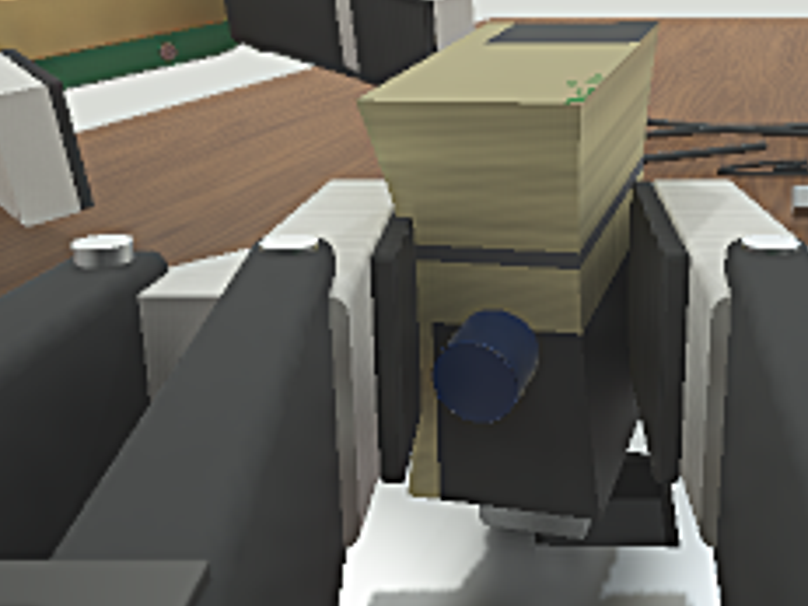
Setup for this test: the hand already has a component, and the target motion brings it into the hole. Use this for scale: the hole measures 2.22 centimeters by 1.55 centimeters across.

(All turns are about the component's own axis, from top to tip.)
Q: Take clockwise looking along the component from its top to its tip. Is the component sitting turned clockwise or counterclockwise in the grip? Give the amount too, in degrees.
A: clockwise, 17°
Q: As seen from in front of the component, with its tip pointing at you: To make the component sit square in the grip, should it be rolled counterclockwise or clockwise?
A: clockwise
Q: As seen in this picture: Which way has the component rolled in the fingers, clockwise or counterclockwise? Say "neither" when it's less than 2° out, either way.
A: clockwise
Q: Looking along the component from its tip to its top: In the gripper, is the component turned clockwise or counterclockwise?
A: counterclockwise
